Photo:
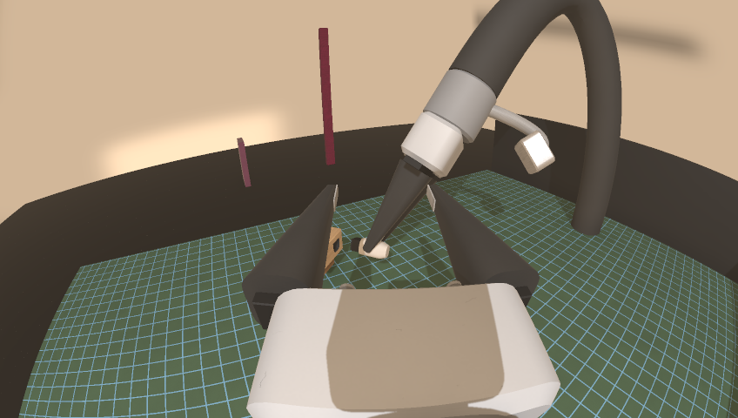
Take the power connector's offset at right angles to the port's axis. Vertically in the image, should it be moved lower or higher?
Lower
